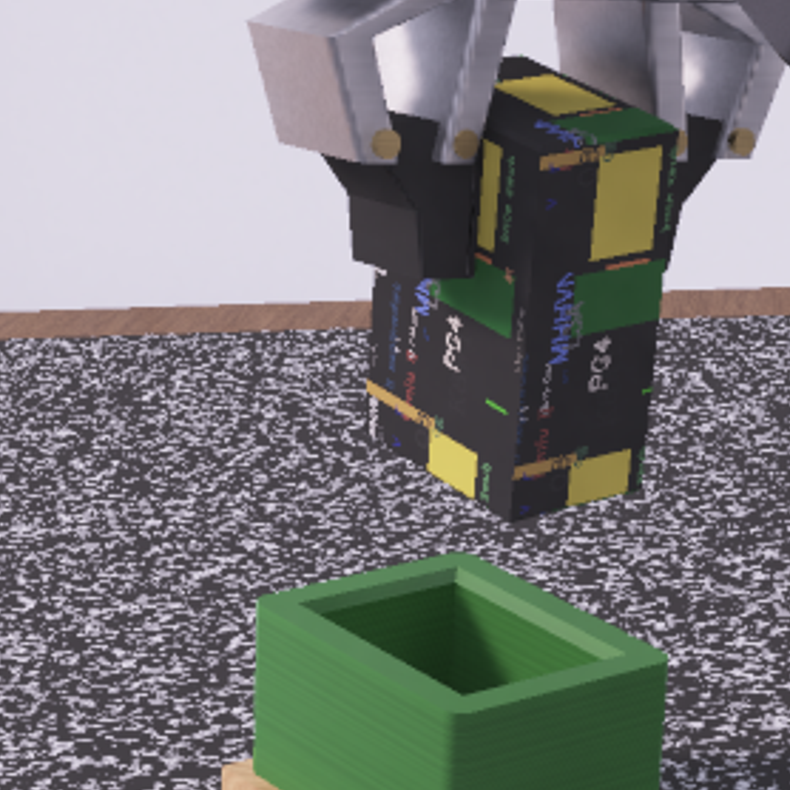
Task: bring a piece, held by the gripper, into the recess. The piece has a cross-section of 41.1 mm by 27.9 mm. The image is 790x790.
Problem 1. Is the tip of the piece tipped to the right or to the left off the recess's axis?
left
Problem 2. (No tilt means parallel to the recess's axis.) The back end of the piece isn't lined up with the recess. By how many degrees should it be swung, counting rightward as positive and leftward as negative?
-2°
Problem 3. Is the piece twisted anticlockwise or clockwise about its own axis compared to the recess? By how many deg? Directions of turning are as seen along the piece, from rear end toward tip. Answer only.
0°
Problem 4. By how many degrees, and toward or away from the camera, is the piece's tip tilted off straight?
4 degrees, away from the camera.
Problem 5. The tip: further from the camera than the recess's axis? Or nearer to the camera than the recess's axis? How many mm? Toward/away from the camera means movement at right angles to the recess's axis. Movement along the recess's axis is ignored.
nearer, 1.7 mm
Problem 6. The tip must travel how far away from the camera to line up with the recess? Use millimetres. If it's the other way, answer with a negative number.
1.7
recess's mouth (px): [460, 628]
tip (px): [500, 464]
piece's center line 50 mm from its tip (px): [524, 182]
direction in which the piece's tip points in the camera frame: [-0.09, 0.88, 0.46]
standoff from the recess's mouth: 31.0 mm
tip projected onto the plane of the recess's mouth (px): [492, 633]
